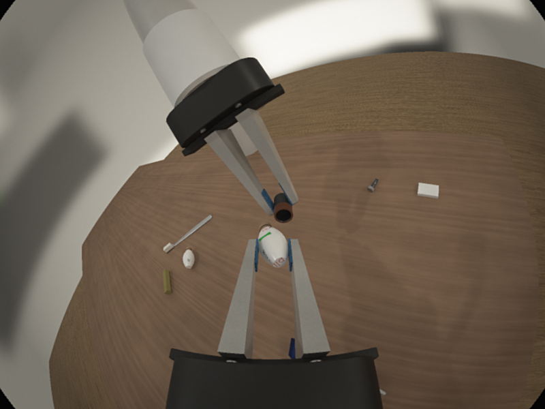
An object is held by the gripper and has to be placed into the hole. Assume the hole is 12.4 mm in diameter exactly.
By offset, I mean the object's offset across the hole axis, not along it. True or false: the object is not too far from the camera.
False
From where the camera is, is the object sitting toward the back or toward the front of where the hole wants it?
back
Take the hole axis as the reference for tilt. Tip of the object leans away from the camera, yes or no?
Yes
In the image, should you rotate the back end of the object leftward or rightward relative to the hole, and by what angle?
Leftward, 15°
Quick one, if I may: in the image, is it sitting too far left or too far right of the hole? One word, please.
left
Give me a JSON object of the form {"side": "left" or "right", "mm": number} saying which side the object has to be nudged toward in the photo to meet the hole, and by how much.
{"side": "right", "mm": 16}
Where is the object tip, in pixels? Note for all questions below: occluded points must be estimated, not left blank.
(264, 226)
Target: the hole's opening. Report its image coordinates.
(283, 215)
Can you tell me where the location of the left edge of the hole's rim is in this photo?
(276, 215)
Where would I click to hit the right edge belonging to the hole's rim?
(291, 215)
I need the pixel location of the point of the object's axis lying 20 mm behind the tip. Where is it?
(270, 240)
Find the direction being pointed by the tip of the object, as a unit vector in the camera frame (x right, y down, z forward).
[-0.26, -0.47, 0.84]
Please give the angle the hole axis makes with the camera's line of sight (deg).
38
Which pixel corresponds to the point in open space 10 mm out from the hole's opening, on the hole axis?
(284, 223)
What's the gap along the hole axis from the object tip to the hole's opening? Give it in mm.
2 mm
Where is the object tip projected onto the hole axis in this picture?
(283, 217)
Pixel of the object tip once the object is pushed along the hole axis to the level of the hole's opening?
(264, 225)
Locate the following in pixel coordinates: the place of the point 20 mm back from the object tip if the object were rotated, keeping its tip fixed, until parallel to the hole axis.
(264, 243)
